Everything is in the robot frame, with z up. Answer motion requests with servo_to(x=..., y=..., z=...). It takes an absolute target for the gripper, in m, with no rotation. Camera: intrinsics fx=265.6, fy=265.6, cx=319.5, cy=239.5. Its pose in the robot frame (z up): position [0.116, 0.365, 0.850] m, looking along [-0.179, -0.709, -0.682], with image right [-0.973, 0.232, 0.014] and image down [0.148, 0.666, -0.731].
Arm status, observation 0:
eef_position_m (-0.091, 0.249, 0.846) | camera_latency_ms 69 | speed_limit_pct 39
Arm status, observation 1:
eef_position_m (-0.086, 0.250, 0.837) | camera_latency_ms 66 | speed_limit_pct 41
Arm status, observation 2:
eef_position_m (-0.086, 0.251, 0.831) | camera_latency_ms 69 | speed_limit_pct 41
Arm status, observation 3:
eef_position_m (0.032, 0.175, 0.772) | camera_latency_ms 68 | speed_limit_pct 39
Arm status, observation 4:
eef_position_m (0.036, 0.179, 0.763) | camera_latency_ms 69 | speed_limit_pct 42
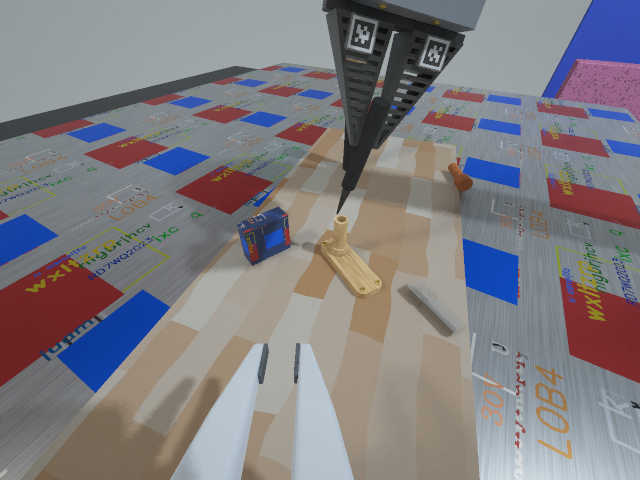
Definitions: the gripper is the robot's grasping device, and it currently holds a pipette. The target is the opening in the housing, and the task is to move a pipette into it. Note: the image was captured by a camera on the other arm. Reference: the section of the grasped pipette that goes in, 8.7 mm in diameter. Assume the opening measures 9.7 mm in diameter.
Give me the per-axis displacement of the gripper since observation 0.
(0.127, -0.070, -0.083)
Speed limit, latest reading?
42%
